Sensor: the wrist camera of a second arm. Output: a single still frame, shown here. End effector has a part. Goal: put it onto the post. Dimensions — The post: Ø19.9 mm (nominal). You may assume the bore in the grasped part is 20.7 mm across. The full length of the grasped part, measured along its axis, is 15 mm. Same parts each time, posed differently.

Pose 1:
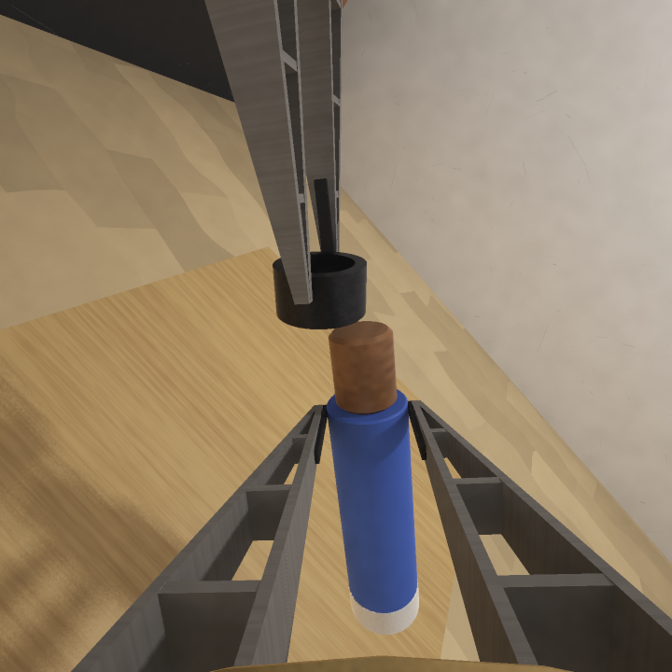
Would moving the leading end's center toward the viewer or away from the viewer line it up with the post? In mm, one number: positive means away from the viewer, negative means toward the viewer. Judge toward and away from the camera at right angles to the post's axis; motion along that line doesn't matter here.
-2.8
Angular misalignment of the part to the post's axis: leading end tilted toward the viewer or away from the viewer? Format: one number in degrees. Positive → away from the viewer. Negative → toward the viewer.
6.6
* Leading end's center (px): x=321, y=311
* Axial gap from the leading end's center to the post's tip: 6.4 mm

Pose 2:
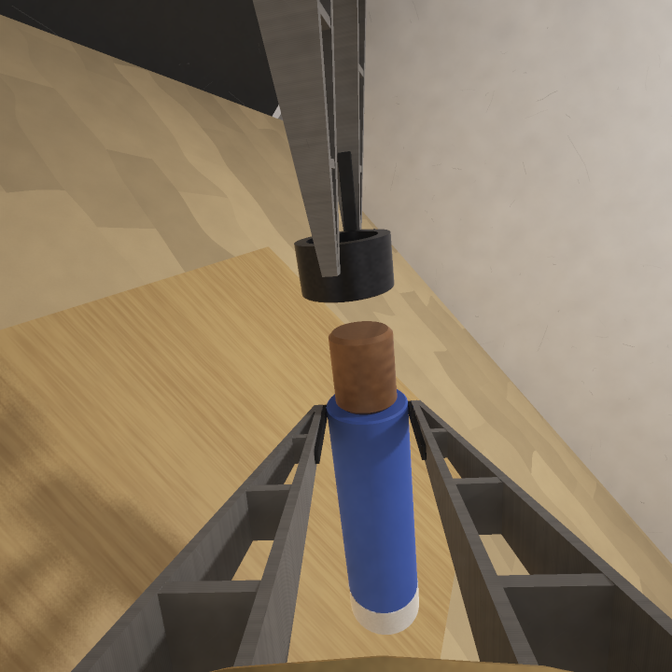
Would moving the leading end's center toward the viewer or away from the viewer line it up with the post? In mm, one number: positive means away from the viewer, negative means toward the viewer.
-0.4
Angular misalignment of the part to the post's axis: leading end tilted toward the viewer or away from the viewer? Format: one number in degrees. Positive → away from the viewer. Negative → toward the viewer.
1.8
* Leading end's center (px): x=347, y=289
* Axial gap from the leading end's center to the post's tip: 12.9 mm

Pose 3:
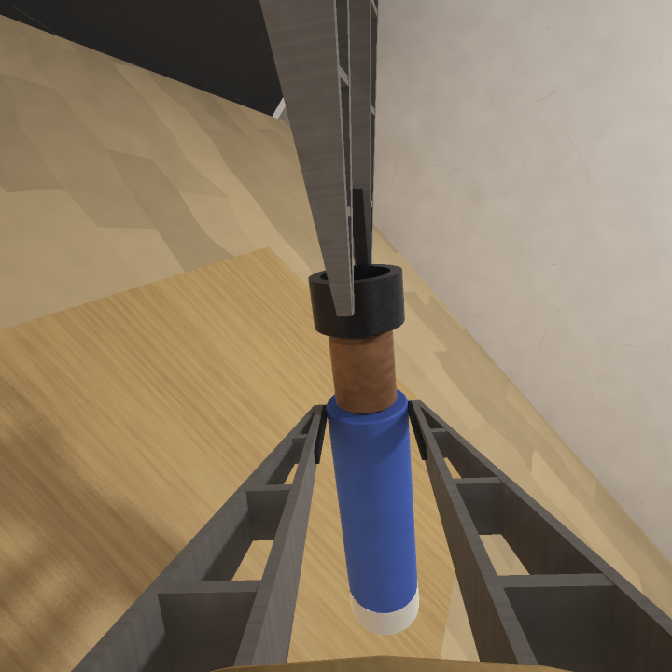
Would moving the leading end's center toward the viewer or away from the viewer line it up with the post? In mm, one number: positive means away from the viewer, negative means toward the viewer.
0.0
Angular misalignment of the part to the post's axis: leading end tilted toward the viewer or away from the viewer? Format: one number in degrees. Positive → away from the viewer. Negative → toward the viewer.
0.0
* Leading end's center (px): x=359, y=322
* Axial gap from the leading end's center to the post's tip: 2.3 mm

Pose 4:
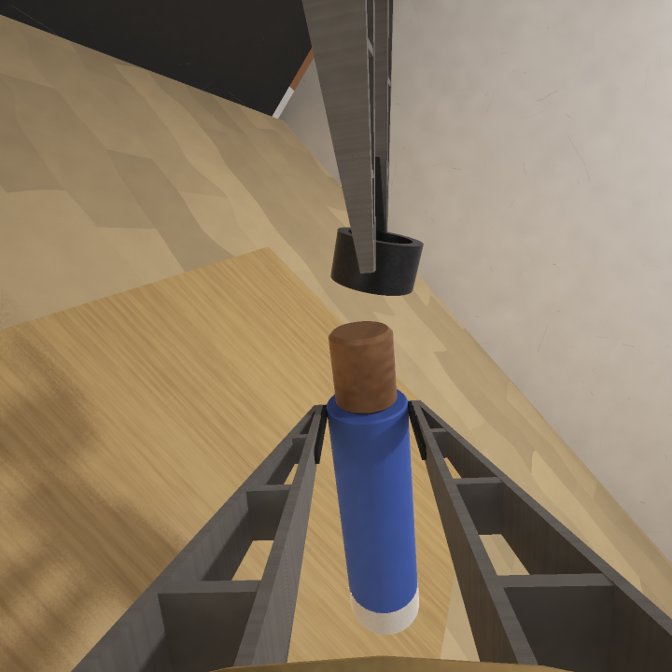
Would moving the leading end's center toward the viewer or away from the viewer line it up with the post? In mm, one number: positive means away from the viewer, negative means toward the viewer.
-14.5
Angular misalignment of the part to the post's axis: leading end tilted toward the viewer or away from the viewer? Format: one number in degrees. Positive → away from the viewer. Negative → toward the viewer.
2.6
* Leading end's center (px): x=371, y=282
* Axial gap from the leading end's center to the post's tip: 11.1 mm

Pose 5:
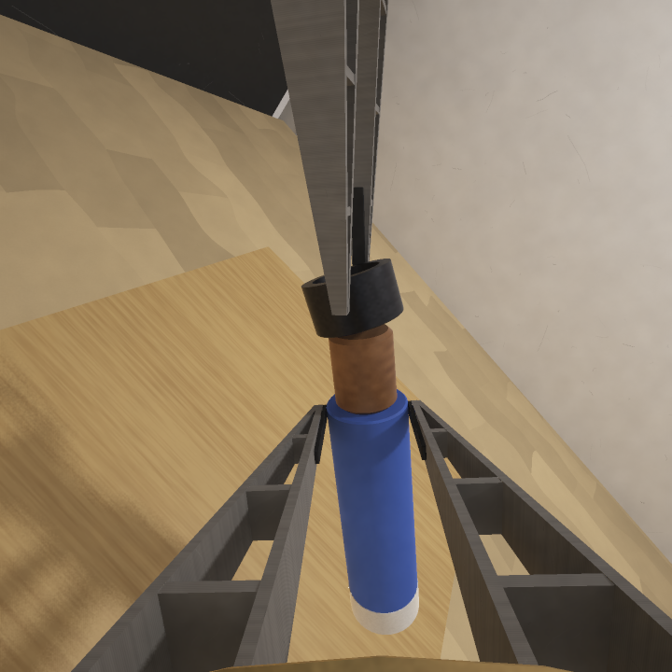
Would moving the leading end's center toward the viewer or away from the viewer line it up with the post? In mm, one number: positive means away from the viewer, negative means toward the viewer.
0.0
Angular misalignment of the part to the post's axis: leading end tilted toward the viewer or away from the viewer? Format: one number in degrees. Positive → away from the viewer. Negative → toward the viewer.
-3.7
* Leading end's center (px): x=359, y=320
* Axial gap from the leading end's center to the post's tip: 2.8 mm

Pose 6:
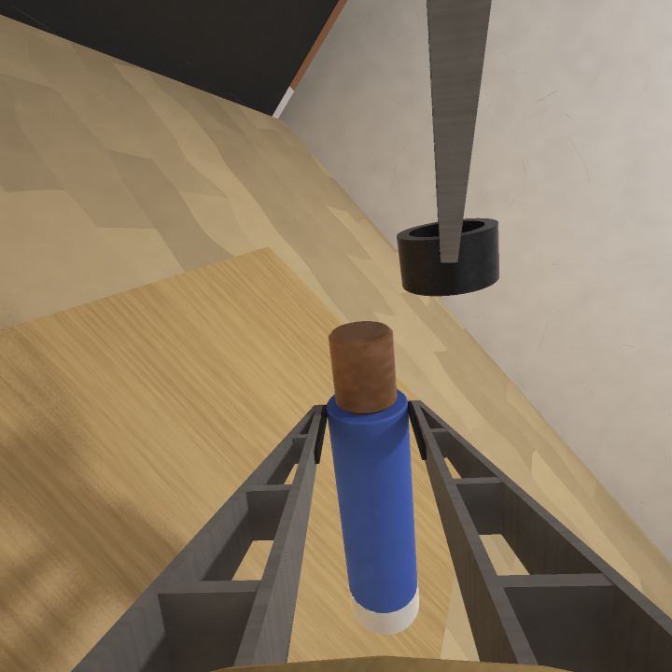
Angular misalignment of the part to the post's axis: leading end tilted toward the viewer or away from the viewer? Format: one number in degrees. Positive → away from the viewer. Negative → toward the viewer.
3.8
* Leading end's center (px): x=449, y=280
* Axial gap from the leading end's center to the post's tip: 12.3 mm

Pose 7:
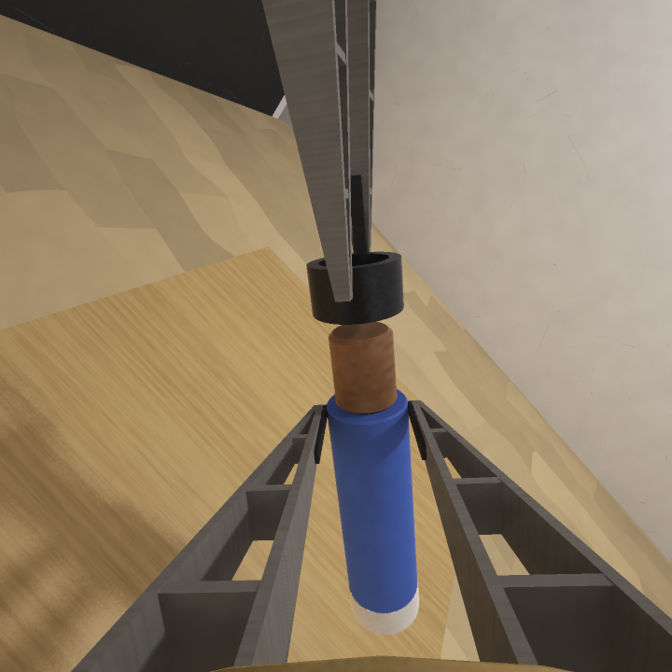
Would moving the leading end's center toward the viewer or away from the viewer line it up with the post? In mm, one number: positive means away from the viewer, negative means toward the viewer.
0.0
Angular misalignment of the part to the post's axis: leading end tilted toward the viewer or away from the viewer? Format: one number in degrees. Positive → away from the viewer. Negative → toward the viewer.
0.1
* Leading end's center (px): x=358, y=310
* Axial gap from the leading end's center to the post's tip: 6.2 mm

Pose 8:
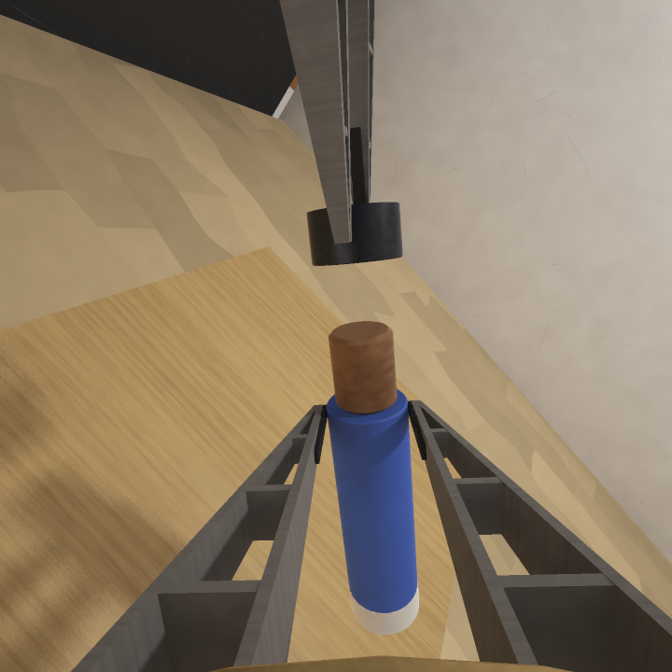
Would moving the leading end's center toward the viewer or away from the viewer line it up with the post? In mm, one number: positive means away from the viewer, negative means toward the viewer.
-5.8
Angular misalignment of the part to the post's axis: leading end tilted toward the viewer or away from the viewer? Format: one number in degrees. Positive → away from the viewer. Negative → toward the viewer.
-6.5
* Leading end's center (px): x=357, y=261
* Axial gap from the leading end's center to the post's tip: 20.1 mm
